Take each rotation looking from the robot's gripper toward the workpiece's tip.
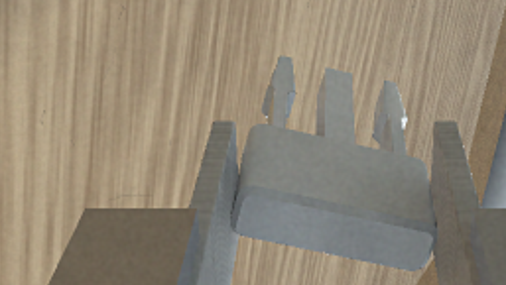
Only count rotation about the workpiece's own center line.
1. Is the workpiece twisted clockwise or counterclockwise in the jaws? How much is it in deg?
clockwise, 15 degrees
